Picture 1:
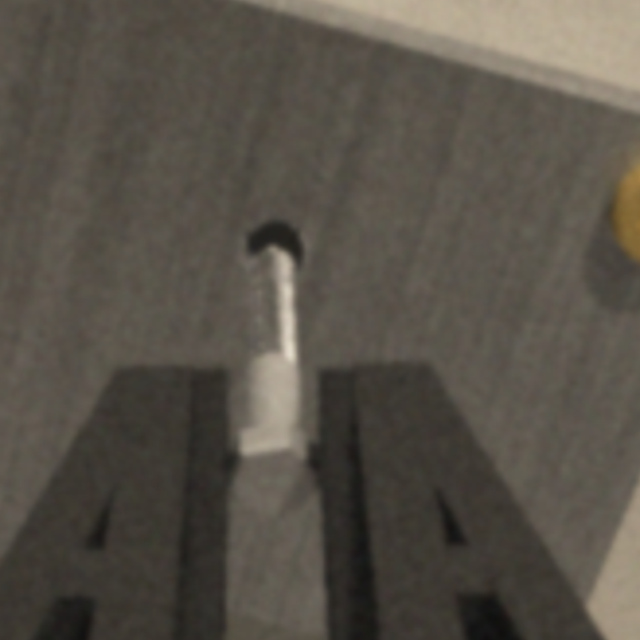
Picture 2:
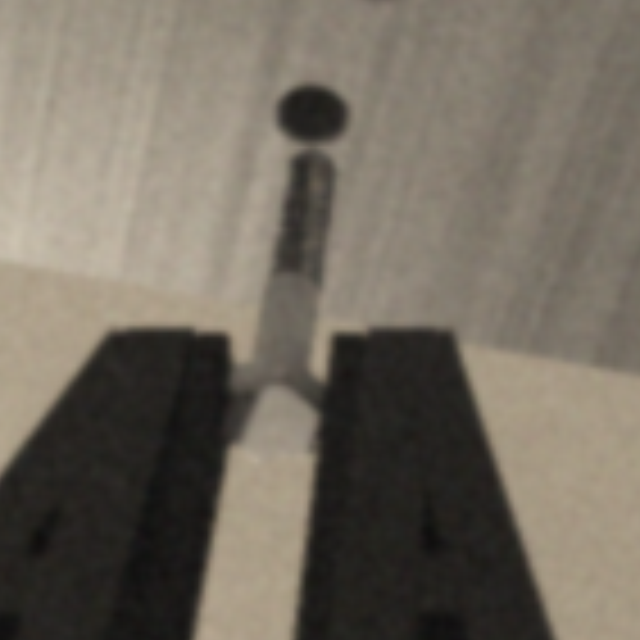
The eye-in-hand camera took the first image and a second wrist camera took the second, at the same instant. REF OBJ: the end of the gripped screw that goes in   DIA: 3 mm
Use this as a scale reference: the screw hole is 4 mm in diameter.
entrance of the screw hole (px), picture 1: (274, 252)
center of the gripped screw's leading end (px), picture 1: (271, 269)
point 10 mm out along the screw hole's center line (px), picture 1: (268, 310)
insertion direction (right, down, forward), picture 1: [0.05, -0.47, 0.88]
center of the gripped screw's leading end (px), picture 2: (311, 169)
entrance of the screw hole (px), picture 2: (313, 115)
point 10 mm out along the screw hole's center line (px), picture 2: (307, 222)
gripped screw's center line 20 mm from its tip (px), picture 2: (278, 377)
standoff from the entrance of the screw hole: 5 mm
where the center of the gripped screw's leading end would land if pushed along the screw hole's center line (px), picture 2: (313, 122)
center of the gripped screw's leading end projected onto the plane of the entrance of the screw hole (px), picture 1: (274, 244)
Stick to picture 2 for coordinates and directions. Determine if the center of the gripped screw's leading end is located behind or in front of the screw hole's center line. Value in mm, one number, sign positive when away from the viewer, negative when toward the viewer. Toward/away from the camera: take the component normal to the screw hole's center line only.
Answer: 1
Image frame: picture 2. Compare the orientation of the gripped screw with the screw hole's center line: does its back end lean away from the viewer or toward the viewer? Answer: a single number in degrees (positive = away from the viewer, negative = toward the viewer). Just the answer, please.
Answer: -7
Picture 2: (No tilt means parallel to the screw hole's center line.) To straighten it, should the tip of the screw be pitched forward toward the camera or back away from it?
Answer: The tip should be pitched forward toward the camera.
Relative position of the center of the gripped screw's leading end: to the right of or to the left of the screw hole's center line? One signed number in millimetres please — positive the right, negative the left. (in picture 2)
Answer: 0
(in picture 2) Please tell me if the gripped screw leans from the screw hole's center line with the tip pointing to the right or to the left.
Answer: right
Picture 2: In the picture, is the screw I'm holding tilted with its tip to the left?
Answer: No
